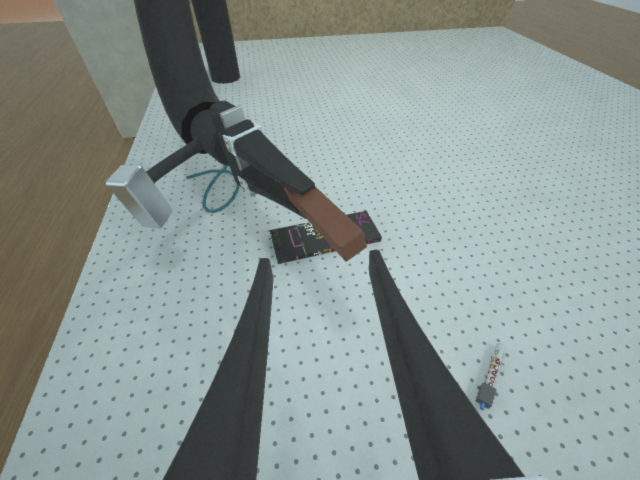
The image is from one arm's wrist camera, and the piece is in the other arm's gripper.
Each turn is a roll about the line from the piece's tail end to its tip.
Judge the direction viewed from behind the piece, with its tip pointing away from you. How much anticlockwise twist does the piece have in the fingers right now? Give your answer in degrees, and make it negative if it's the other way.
-10
